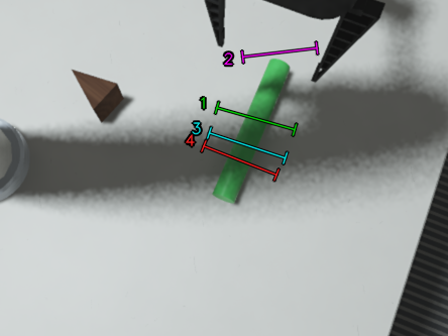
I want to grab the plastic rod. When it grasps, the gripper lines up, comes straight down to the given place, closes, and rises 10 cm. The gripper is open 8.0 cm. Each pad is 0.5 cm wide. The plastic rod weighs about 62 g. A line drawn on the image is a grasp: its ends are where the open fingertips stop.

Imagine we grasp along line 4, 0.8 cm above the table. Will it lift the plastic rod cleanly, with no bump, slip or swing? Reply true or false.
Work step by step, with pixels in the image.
Open fingertips: [203, 146] and [276, 174]
Way in: clear.
The fingers overlap it by 1.6 cm from their tips.
Width at the pads: 2.3 cm
Once gripped, the pads press on it head-on.
Weight: about 62 g
Center of mass: [252, 129], 3.4 cm horizontally from the middle of where it's gripped
The pads can hold that.
Answer: true
